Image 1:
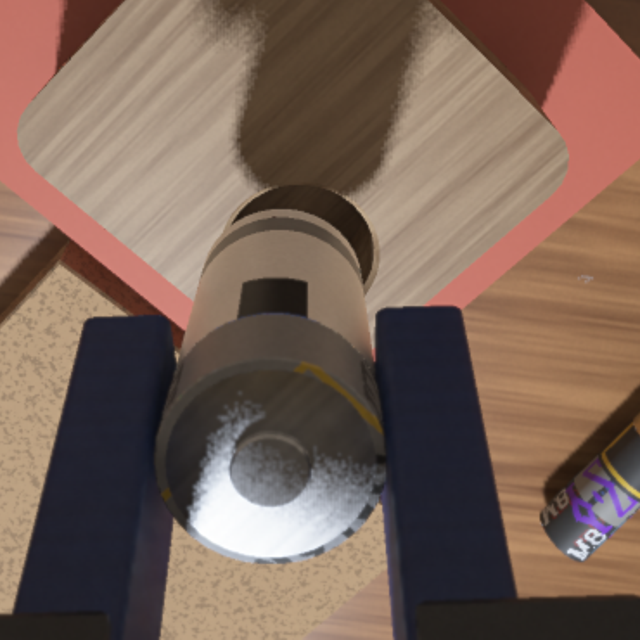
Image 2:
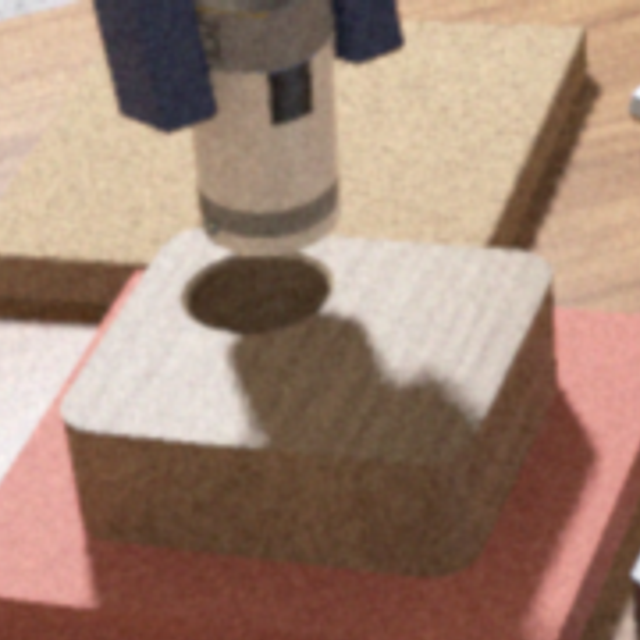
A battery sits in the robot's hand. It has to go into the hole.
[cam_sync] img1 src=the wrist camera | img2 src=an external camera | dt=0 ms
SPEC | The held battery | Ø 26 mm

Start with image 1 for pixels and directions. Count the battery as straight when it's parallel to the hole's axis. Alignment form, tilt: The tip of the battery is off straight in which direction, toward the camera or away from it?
The tip is off straight by 6.1° away from the camera.

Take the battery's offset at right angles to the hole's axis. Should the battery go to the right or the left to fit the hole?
It should go to the right.

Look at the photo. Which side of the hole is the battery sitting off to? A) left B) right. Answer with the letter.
A

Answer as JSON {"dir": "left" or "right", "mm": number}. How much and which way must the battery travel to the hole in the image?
{"dir": "right", "mm": 2.9}

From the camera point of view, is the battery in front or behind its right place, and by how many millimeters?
In front, 3.8 mm

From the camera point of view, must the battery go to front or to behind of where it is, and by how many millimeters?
To behind, 3.8 mm

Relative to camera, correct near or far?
Far
